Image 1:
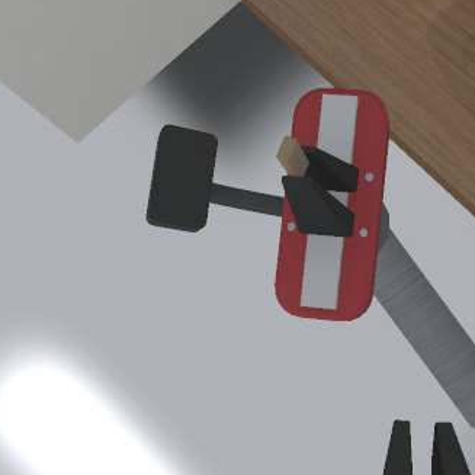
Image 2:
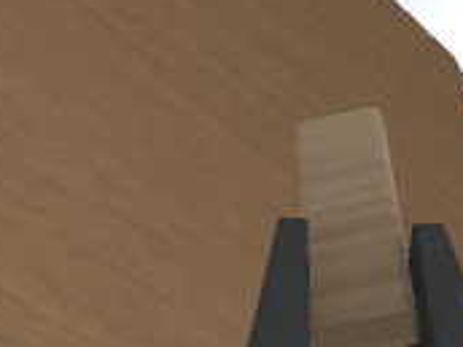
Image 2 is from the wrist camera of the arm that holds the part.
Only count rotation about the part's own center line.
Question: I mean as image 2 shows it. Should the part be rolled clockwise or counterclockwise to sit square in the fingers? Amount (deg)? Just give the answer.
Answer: Clockwise, 16 deg
